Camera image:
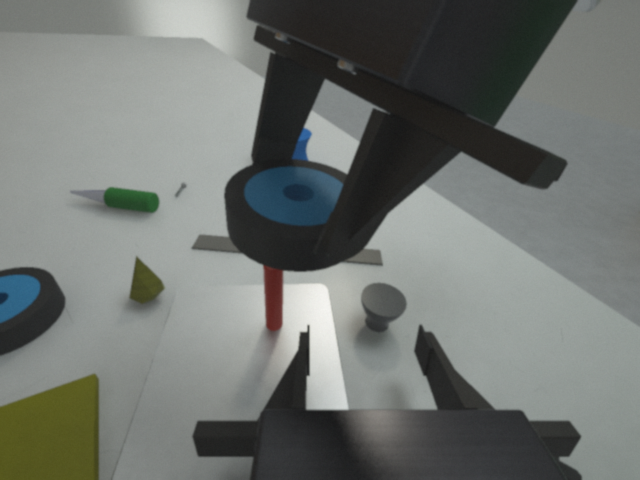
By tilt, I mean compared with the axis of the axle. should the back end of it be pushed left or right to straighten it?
left
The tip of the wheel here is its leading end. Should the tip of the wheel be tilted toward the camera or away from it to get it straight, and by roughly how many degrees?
Toward the camera, 4°
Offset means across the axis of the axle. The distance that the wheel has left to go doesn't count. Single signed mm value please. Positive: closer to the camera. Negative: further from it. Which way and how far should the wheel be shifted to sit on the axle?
-11.2
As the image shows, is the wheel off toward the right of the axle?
Yes
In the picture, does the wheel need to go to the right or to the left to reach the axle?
It needs to go to the left.
